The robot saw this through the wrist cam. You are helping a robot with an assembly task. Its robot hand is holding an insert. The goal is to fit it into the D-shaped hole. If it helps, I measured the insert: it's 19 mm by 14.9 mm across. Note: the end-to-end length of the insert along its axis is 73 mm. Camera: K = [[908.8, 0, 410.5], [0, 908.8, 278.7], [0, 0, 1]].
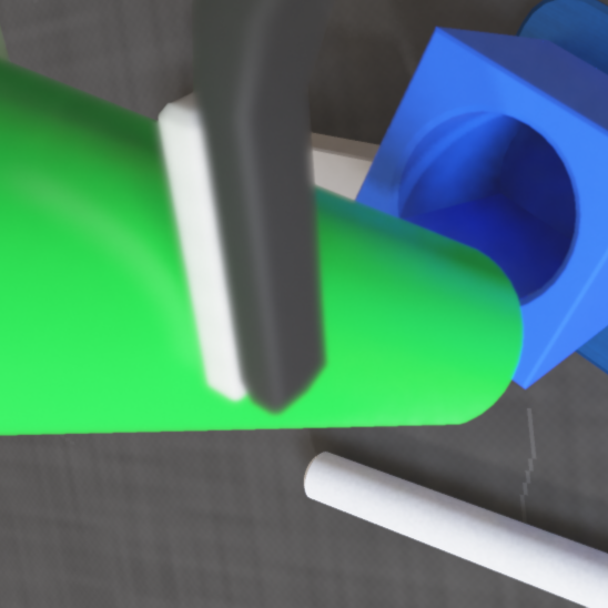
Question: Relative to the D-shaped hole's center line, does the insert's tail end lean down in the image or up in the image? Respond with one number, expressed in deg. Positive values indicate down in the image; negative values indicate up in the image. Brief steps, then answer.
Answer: Leading end at (439, 333)
50 mm back along its center line: (43, 263)
If it were straight, that would be at (33, 546)
The difference has a component of 257.2 px up in the image
At about 18.14 px/mm, that's 257.2 / 18.14 = 14.2 mm
Its tail end leans asin(14.2 / 50) = 16° that way, so its leading end points down in the image
Final answer: -16

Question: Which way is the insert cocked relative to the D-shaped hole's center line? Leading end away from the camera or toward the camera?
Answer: Away

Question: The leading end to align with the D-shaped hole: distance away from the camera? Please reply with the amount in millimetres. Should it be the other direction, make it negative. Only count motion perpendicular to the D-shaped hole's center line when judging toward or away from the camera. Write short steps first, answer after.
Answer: Leading end at (439, 333), D-shaped hole at (479, 210)
Gap along the axis ≈ 10.6 mm
Pushed straight in, it lands at (481, 311)
Its miss has a component of 36.2 px away from the camera
Scale that way ≈ 8.05 px/mm
Offset = 36.2 / 8.05 = 4.5 mm
Final answer: -4.5
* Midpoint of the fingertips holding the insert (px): (126, 303)
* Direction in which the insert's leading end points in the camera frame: [0.46, 0.13, 0.88]
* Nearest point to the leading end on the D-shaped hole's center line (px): (436, 223)
